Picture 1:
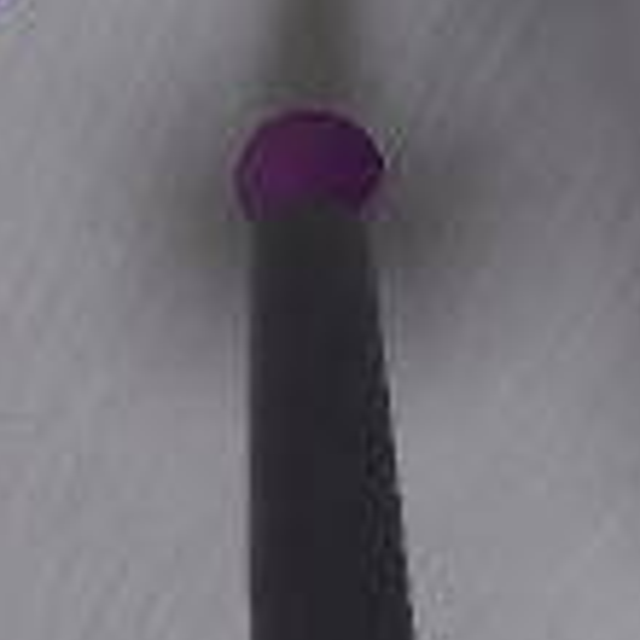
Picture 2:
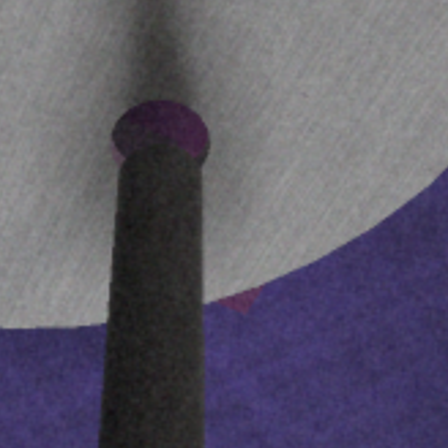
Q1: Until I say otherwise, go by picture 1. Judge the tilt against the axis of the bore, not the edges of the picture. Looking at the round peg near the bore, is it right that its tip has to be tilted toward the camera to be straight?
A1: Yes
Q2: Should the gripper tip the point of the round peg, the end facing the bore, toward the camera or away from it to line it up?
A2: Toward the camera
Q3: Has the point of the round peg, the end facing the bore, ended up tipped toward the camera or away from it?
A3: Away from it
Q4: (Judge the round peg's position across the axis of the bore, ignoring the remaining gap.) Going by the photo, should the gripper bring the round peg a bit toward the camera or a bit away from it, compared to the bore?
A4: A bit toward the camera, 0.8 mm.
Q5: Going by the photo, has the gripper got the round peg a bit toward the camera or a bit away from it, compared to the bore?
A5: A bit away from the camera, 0.8 mm.
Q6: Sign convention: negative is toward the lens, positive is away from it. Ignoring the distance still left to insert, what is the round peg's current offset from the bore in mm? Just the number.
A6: 0.8
